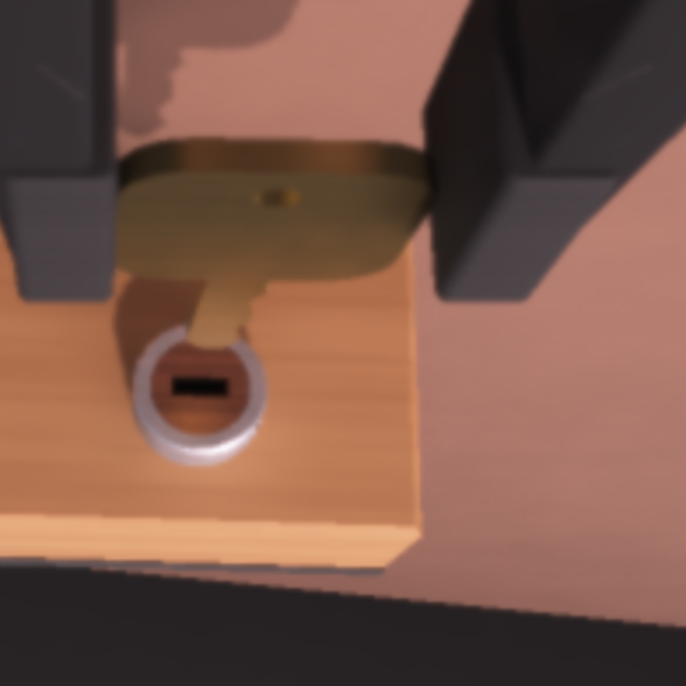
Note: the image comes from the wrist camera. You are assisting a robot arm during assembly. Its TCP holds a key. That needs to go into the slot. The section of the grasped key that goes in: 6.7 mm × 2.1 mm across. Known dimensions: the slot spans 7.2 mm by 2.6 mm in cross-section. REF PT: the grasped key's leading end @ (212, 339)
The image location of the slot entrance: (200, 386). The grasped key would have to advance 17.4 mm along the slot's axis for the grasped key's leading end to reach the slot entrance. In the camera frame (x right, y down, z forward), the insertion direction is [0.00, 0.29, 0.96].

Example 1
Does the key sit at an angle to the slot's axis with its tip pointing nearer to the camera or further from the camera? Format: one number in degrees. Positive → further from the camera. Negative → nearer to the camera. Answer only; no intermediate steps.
-1
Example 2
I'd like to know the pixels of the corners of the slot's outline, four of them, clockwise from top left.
(171, 376), (229, 377), (228, 397), (171, 395)
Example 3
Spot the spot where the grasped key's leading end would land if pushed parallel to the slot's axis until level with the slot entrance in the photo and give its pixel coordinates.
(202, 378)
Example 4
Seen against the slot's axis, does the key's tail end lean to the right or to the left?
Right
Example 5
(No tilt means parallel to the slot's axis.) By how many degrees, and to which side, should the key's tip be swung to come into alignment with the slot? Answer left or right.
3 degrees, right
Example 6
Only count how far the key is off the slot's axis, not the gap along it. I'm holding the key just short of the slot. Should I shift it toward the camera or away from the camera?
I should shift it toward the camera.
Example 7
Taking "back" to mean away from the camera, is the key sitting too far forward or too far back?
too far back
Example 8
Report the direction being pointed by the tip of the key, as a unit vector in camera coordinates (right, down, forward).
[-0.05, 0.29, 0.95]
